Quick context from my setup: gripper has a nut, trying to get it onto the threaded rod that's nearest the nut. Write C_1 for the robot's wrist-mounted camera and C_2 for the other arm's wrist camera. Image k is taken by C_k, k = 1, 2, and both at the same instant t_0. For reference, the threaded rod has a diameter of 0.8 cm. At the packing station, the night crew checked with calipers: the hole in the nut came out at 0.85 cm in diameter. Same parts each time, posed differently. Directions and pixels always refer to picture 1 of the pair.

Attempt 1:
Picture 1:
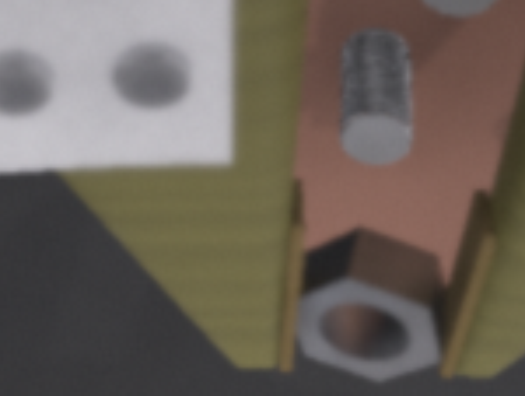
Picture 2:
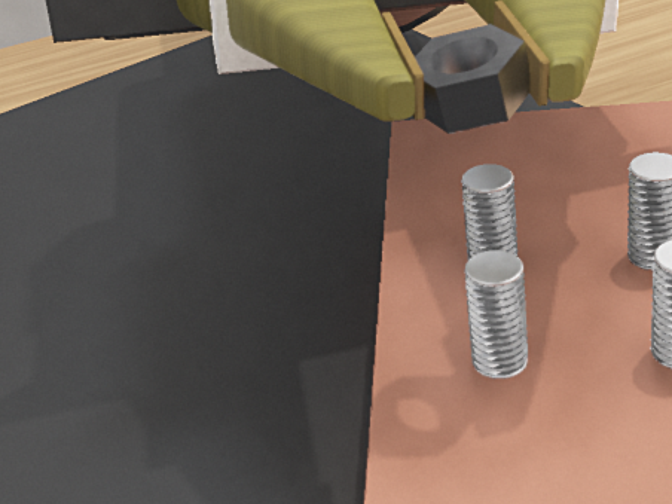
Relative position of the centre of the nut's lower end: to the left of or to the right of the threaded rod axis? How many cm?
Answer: Right, 0.02 cm
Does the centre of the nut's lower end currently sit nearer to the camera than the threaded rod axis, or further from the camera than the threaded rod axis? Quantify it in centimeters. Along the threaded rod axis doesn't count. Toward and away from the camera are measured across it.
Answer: Nearer, 0.32 cm

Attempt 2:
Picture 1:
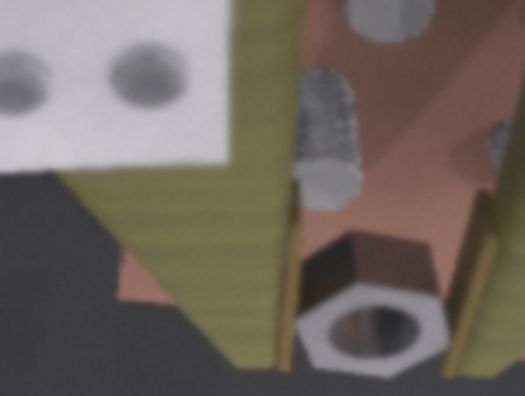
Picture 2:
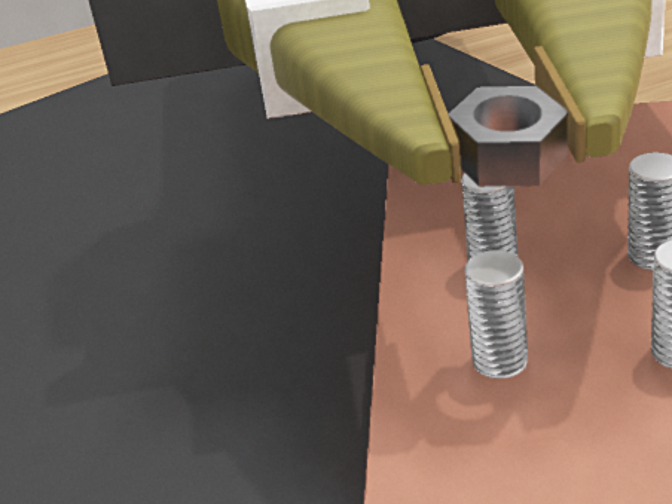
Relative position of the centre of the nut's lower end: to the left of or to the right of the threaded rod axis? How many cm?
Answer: Right, 0.33 cm
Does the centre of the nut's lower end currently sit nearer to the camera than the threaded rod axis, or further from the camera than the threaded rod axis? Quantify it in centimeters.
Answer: Nearer, 0.14 cm
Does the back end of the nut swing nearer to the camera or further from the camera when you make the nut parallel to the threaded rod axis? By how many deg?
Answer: Nearer, 4 degrees
